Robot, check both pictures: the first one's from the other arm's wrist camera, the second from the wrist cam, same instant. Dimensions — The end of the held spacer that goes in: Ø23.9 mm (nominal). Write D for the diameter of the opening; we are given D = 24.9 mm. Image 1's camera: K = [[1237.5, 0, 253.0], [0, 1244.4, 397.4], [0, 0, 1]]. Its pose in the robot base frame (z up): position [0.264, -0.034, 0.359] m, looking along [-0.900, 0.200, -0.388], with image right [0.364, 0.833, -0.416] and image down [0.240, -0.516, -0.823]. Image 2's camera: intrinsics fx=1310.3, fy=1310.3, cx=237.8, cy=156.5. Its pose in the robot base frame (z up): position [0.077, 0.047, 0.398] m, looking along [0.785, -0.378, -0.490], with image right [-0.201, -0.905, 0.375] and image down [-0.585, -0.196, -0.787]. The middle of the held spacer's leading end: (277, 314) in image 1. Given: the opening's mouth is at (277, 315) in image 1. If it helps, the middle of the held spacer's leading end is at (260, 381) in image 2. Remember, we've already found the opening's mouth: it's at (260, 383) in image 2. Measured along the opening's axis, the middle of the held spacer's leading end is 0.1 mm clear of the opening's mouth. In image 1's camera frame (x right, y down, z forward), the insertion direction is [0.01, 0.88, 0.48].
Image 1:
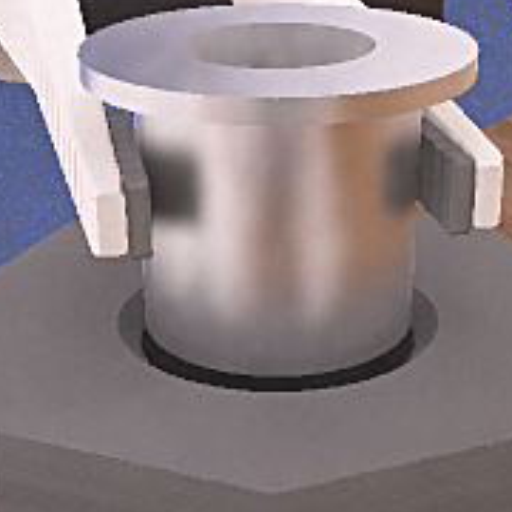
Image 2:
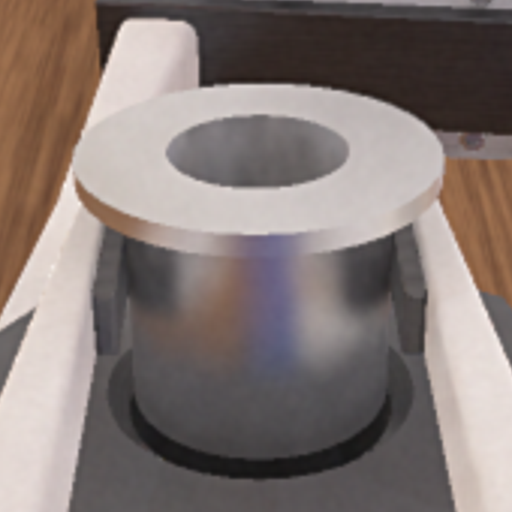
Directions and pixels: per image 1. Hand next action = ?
It's lined up and straight, so slide it straight in.
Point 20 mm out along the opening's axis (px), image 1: (277, 95)
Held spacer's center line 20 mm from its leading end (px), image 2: (258, 191)
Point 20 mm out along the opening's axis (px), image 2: (258, 193)
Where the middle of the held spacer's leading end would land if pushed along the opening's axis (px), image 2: (260, 382)
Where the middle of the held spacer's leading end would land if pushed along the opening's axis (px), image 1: (277, 316)
